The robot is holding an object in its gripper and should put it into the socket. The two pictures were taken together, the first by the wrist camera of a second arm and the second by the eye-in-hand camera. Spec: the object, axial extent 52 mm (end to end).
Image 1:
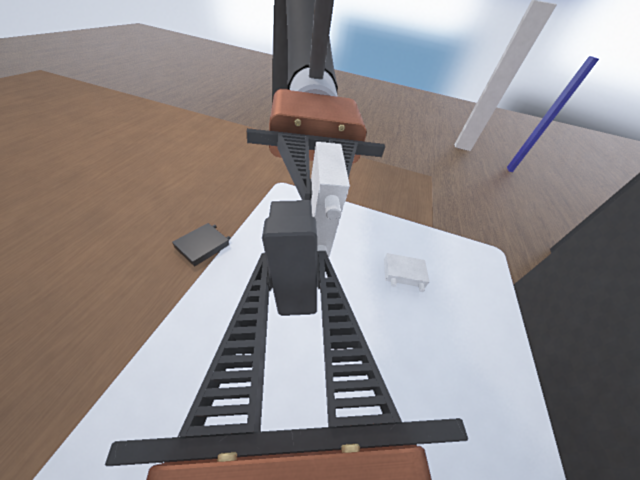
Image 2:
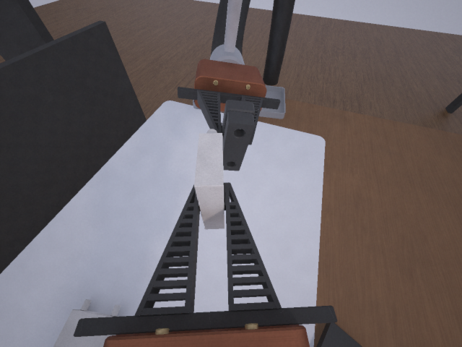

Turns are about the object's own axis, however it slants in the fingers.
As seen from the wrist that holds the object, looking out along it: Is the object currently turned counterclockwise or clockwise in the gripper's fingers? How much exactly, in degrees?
0 degrees
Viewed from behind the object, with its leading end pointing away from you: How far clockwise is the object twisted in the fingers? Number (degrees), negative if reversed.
0
